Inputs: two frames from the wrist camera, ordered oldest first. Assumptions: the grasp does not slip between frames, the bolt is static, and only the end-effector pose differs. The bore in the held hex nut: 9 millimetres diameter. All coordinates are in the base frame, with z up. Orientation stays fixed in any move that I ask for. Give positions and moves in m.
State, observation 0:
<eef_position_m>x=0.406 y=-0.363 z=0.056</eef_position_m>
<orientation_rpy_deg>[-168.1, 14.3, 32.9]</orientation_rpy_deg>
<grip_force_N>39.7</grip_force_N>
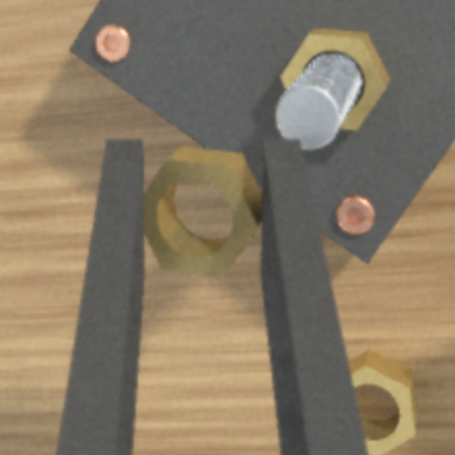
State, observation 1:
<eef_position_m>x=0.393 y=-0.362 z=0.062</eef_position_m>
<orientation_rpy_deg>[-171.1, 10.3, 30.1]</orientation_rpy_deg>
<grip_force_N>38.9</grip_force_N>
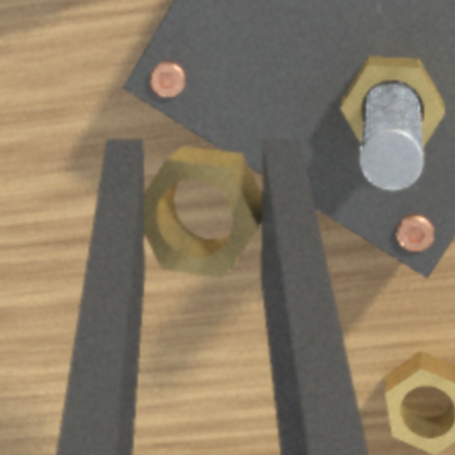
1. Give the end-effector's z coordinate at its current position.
0.062
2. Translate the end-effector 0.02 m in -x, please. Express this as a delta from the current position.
x=-0.020 y=0.000 z=0.000
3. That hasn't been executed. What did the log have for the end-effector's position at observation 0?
x=0.406 y=-0.363 z=0.056
